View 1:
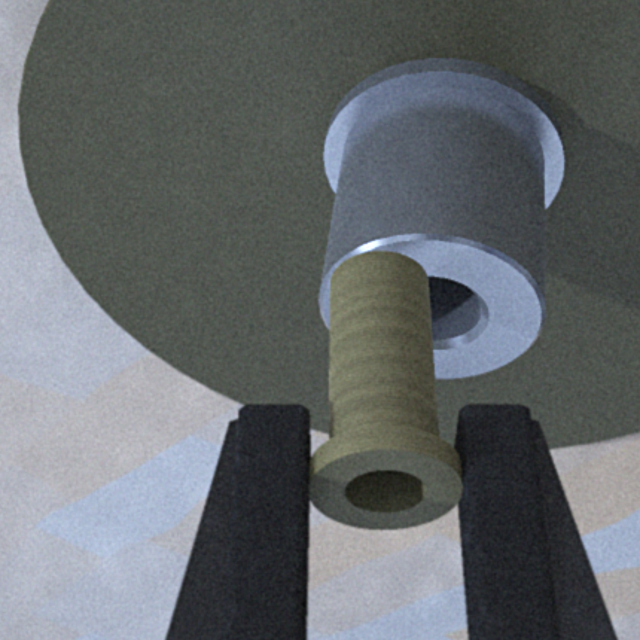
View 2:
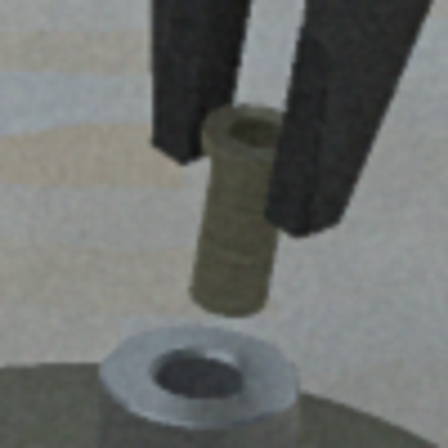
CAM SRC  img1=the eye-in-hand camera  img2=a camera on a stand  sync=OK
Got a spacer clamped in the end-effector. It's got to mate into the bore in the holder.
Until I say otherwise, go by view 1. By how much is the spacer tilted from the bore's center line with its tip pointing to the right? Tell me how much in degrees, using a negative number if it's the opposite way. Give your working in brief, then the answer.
Tip at [379, 284]
20 mm back along its center line: [385, 488]
If it were straight, that would be at [354, 488]
The difference has a component of 30.6 px to the right
At about 13.53 px/mm, that's 30.6 / 13.53 = 2.3 mm
Its tail end leans asin(2.3 / 20) = 7° that way, so its tip points to the left
Final answer: -7

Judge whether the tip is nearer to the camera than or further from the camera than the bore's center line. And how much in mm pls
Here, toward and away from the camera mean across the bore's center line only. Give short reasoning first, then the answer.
View 1: tip at [379, 284], bore at [430, 314]
View 2: tip at [227, 295], bore at [200, 373]
Let g be the gap along the axis, d the offset away from view 1's camera, and s the offset to the right in view 1
s ≈ -4.8 mm
In view 1 it looks -2.2 mm out along the axis: 0.78 g + 0.63 d + 0.02 s = -2.2
In view 2 it looks 8.4 mm out along the axis: 0.87 g - 0.36 d - 0.34 s = 8.4
Solving: g = 4.2 mm, d = -8.6 mm
Final answer: Nearer, 8.6 mm
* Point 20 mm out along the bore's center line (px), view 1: [415, 503]
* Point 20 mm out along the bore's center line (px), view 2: [212, 204]
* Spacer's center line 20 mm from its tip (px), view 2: [257, 135]
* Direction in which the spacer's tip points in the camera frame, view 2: [-0.15, 0.80, 0.59]
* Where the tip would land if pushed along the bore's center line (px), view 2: [225, 330]
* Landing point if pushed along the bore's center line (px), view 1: [383, 248]
